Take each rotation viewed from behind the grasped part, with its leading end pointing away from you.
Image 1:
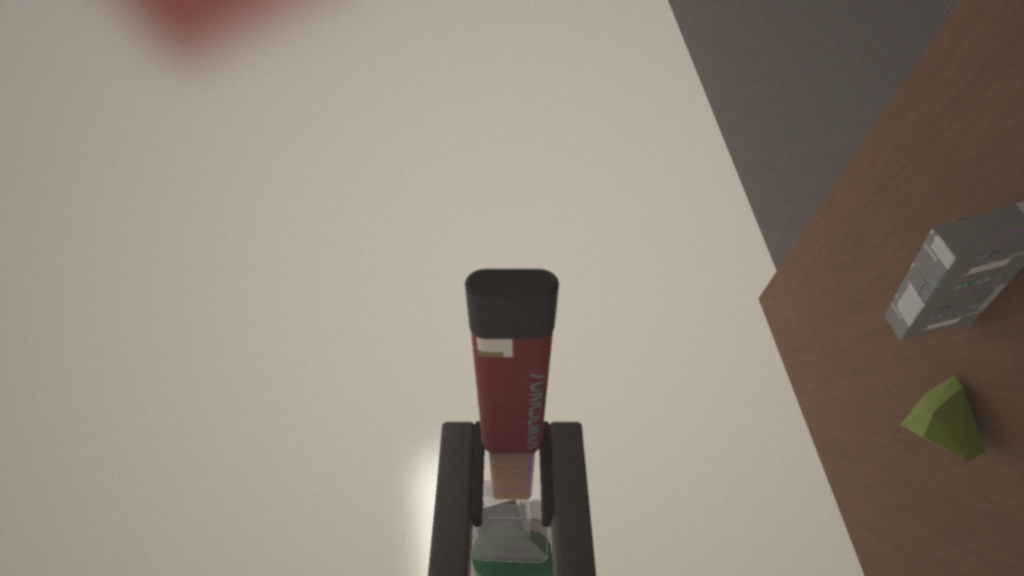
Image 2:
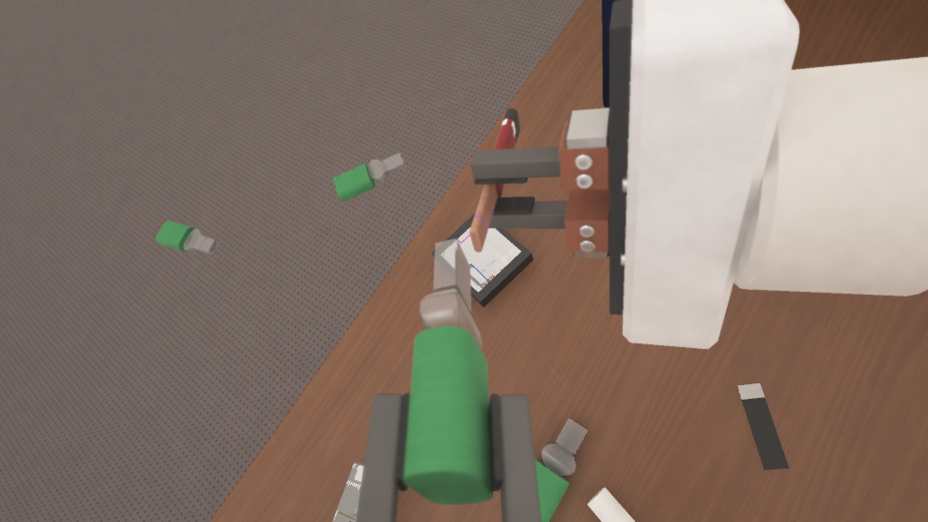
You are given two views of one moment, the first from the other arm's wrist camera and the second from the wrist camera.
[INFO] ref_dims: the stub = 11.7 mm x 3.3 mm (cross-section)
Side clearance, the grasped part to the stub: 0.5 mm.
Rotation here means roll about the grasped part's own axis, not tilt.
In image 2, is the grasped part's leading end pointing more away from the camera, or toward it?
Away
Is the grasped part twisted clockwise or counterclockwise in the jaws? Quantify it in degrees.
19.1 degrees counterclockwise
